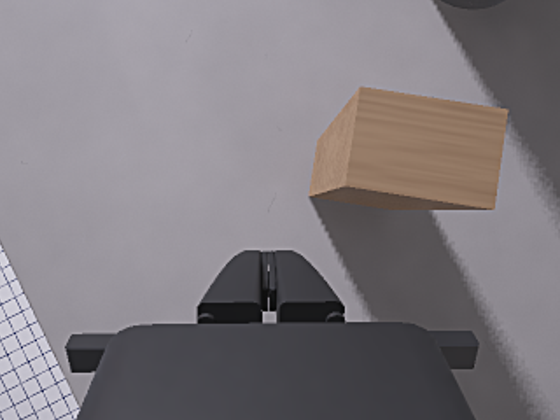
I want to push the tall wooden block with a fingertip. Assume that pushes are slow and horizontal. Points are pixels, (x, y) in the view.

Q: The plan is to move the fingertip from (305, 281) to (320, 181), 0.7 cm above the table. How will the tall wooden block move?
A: It slides, and turns clockwise by about 20° (seen from above).
